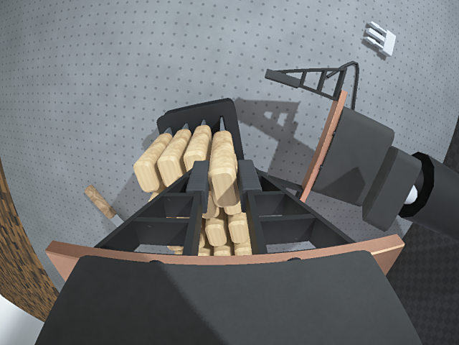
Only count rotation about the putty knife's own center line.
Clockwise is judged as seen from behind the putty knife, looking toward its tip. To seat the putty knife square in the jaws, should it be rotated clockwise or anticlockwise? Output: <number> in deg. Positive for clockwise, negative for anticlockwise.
10
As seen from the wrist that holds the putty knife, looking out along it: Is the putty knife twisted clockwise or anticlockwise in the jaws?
anticlockwise
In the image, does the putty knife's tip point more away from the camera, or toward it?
away
